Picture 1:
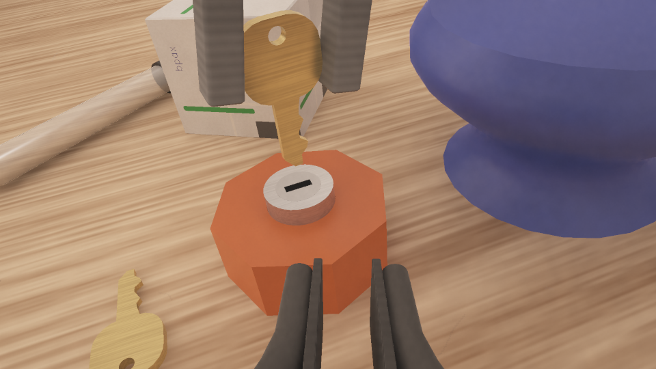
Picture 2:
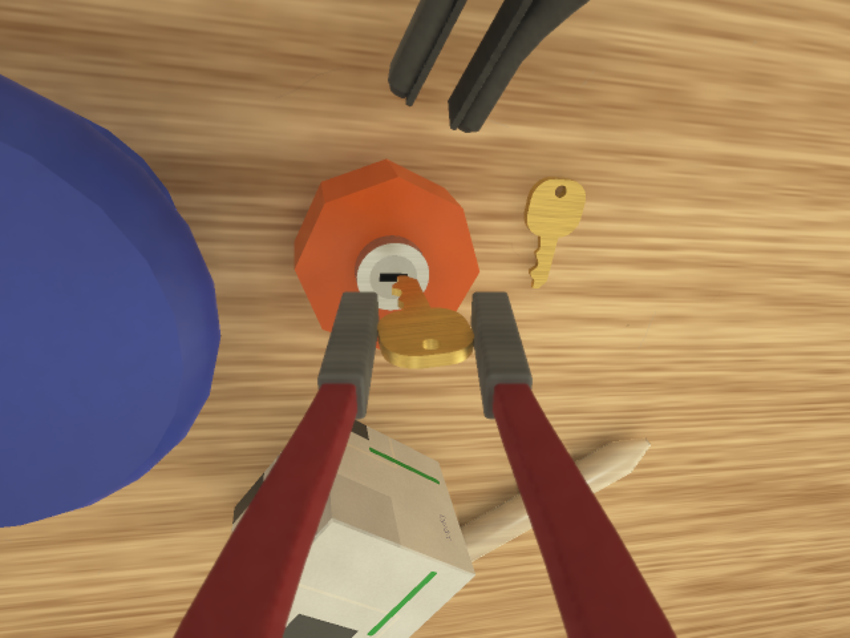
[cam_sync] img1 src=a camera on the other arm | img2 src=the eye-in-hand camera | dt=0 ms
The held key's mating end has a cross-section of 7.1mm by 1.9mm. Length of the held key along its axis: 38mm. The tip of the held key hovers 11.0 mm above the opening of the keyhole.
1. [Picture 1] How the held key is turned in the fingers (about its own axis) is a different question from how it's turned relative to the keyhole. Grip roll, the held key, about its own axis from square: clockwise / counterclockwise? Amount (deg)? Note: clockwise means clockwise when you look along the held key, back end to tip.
0°
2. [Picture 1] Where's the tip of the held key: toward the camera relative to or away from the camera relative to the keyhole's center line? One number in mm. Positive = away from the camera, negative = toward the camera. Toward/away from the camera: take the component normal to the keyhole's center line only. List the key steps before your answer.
Picture 1: tip at (297, 163), keyhole at (298, 185)
Picture 2: tip at (401, 279), keyhole at (393, 277)
Let g be the gap along the axis, d the offset away from picture 1's camera, and s the offset to the right in picture 1
s ≈ 1.0 mm
In picture 1 it looks 5.8 mm out along the axis: 0.78 g + 0.63 d = 5.8
In picture 2 it looks 1.6 mm across the axis (right is positive): -0.57 d - 0.82 s = 1.6
Solving: g = 10.9 mm, d = -4.2 mm
So: -4.2
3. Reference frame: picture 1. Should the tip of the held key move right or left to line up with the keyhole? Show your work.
Tip at (297, 163), keyhole at (298, 185)
Gap along the axis ≈ 11.0 mm
Pushed straight in, it lands at (303, 194)
Its miss has a component of 3.7 px right
Scale that way ≈ 3.57 px/mm
Offset = 3.7 / 3.57 = 1.0 mm
So: left
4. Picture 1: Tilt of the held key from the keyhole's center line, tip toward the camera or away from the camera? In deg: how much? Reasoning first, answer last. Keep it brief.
Tip at (297, 163)
30 mm back along its center line: (278, 53)
If it were straight, that would be at (278, 53)
The difference has a component of 0.0 px toward the camera
At about 1.81 px/mm, that's 0.0 / 1.81 = 0.0 mm
Its back end leans asin(0.0 / 30) = 0° that way
So: 0°
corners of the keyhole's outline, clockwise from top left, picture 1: (283, 187), (309, 179), (312, 184), (286, 192)
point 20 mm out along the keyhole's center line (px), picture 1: (287, 126)
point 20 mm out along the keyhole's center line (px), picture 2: (406, 311)
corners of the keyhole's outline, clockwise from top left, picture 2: (379, 273), (407, 273), (407, 282), (379, 281)
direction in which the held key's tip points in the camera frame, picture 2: [-0.21, -0.47, 0.85]
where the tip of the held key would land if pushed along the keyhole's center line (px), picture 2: (394, 262)
